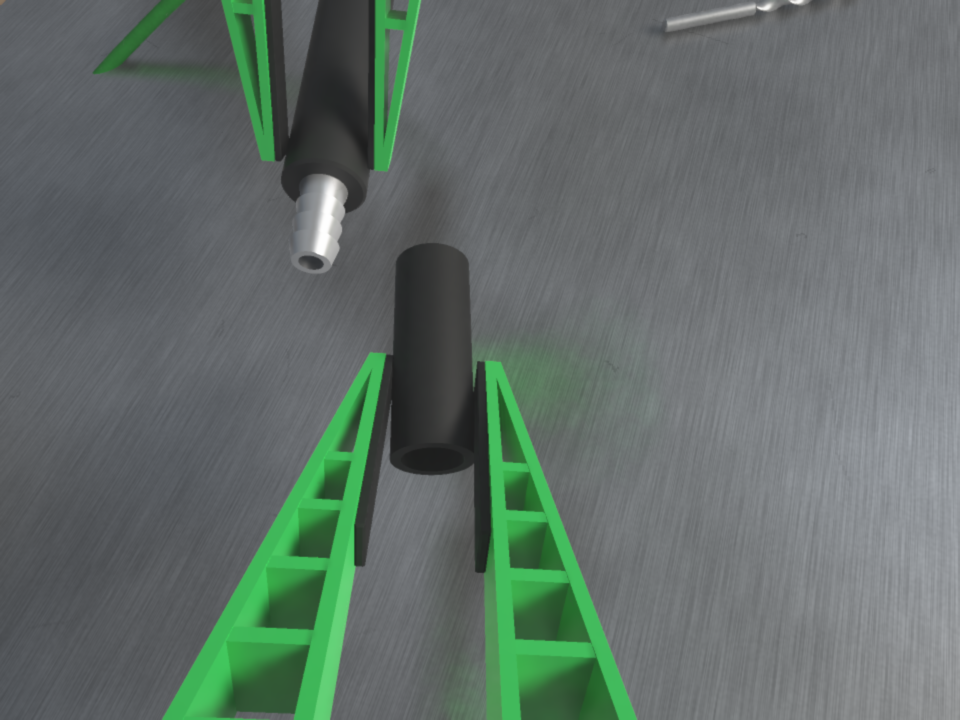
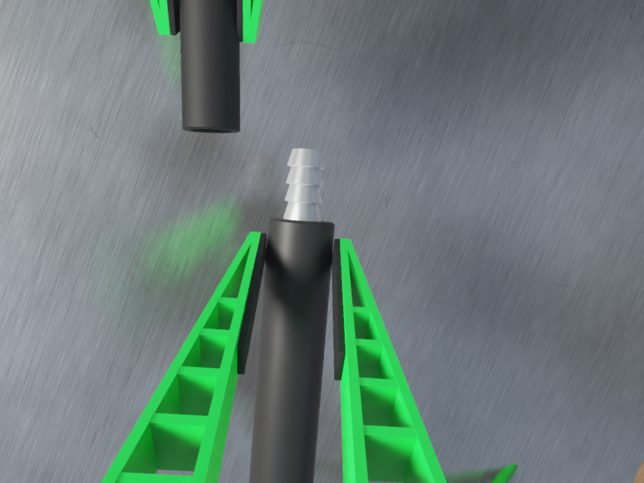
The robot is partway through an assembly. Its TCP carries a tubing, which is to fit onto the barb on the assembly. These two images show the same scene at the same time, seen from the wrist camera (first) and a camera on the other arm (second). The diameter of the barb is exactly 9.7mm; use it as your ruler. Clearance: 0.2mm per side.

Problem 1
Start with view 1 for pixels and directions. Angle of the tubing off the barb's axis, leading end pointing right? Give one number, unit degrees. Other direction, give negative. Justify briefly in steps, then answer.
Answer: Leading end at [432, 265]
30 mm back along its center line: [432, 411]
If it were straight, that would be at [420, 415]
The difference has a component of 10.8 px right
At about 6.03 px/mm, that's 10.8 / 6.03 = 1.8 mm
Its tail end leans asin(1.8 / 30) = 3° that way, so its leading end points left
Final answer: -3

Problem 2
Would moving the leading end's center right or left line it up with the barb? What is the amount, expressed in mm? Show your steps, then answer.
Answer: Leading end at [432, 265], barb at [311, 262]
Gap along the axis ≈ 2.1 mm
Pushed straight on, it lands at [433, 255]
Its miss has a component of 120.4 px right
Scale that way ≈ 5.36 px/mm
Offset = 120.4 / 5.36 = 22.5 mm
Final answer: 22.5 mm left

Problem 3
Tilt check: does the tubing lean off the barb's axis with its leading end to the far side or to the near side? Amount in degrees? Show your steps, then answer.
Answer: If it were straight, the tubing would be seen about 56° from end-on
It's seen about 53° from end-on
Its tail end leans 56 - 53 = 3° to the near side, so its leading end points to the far side
Final answer: 3° to the far side

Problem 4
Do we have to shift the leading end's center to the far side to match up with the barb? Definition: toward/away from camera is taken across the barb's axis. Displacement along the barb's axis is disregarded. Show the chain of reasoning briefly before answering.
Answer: View 1: leading end at [432, 265], barb at [311, 262]
View 2: leading end at [211, 130], barb at [307, 150]
Let g be the gap along the axis, d the offset away from view 1's camera, and s the offset to the right in view 1
s ≈ 22.5 mm
In view 1 it looks -3.9 mm out along the axis: 0.84 g + 0.54 d - 0.05 s = -3.9
In view 2 it looks 2.7 mm out along the axis: 0.99 g - 0.11 d - 0.01 s = 2.7
Solving: g = 2.0 mm, d = -8.3 mm
Final answer: yes
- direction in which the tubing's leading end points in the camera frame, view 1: [-0.04, -0.86, 0.50]
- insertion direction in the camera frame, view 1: [0.03, -0.89, 0.46]
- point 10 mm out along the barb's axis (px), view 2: [310, 110]
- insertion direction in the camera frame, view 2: [-0.08, 0.99, 0.06]
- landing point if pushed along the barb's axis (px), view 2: [211, 139]
